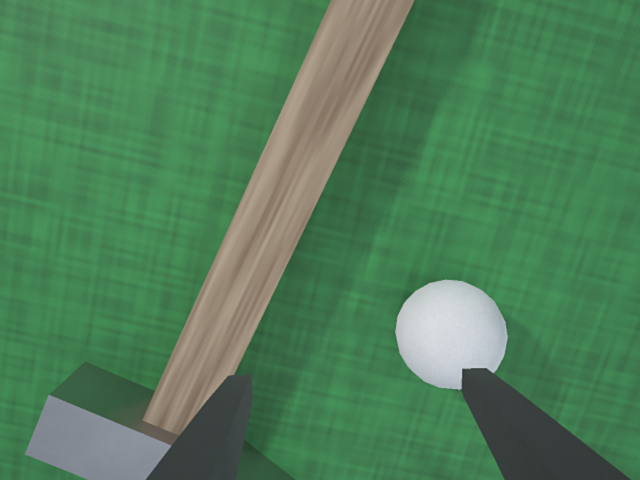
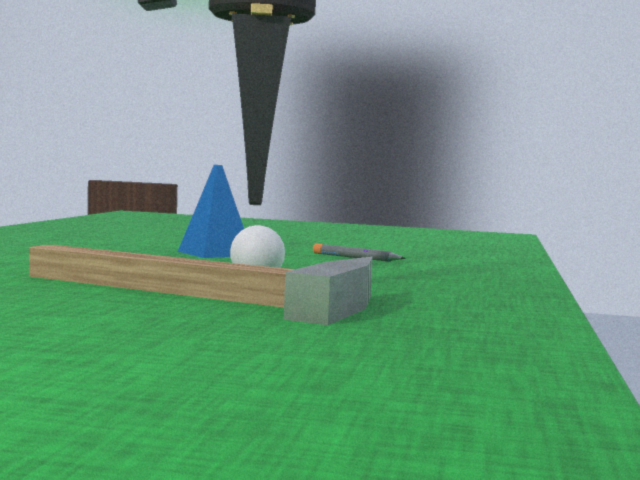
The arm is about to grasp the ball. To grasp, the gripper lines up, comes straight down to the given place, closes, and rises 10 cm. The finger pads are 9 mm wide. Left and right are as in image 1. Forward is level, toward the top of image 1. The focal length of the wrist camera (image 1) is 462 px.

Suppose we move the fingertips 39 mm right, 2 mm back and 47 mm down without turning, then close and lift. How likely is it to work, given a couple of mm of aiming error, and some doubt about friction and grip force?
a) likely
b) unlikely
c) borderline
a

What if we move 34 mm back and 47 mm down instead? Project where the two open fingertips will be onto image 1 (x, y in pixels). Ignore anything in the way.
[269, 404] and [422, 400]

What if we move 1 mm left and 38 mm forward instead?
[244, 265] and [465, 259]

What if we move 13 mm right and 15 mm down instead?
[296, 363] and [486, 358]

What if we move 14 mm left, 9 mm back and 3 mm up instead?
[205, 416] and [416, 410]

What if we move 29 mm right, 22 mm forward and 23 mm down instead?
[343, 292] and [528, 287]

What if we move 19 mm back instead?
[253, 441] and [458, 435]

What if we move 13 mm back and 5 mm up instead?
[251, 433] and [463, 427]
